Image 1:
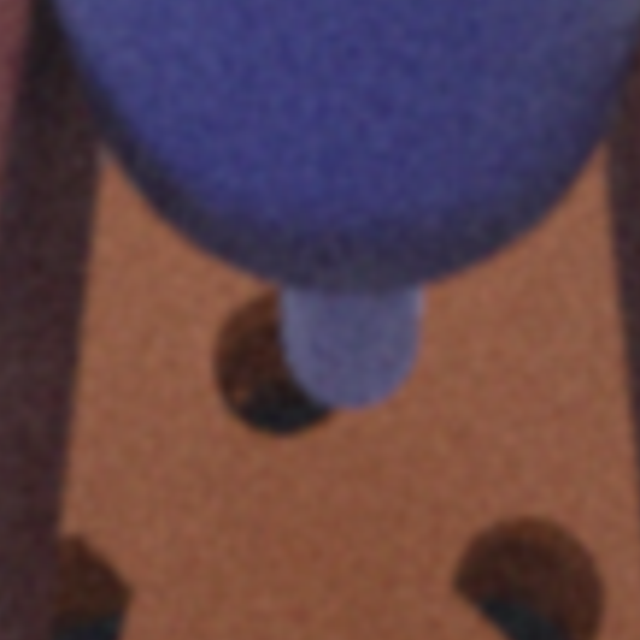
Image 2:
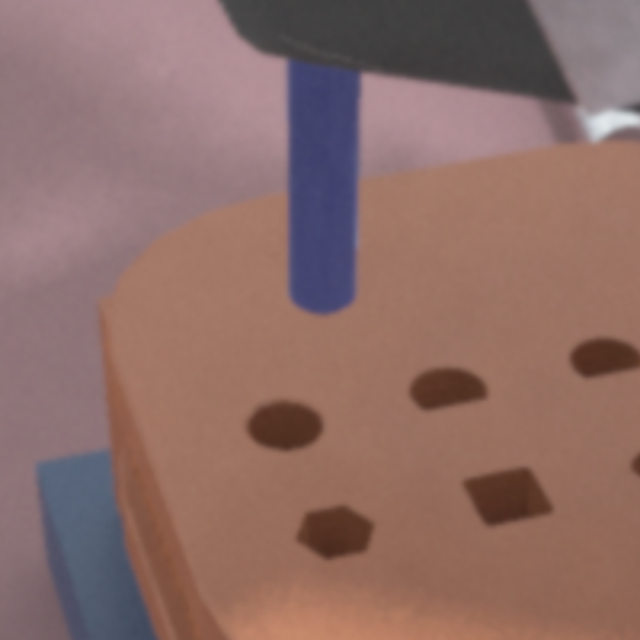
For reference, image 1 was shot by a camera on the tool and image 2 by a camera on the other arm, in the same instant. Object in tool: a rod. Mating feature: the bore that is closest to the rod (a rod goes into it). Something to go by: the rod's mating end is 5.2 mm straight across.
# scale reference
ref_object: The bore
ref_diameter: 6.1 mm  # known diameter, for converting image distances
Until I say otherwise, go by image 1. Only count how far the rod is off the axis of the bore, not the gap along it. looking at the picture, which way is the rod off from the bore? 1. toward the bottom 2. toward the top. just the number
1

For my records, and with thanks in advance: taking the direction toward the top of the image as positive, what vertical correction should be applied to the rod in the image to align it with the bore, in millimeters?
+2 mm

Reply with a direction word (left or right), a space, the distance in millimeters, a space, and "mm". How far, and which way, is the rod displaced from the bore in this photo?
right 3 mm
